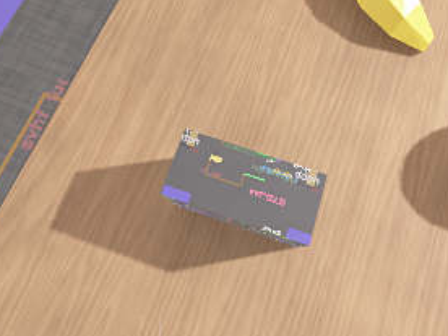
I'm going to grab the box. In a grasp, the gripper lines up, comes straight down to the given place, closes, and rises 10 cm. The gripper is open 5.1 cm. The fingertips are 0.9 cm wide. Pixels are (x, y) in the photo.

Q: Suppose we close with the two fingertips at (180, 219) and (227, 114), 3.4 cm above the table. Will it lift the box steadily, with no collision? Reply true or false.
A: true
